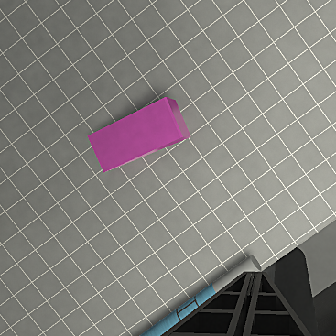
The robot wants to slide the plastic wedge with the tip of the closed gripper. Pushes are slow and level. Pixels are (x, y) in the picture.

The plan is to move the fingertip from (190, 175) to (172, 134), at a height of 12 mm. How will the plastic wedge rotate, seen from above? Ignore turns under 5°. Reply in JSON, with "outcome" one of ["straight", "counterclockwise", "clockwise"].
{"outcome": "counterclockwise"}
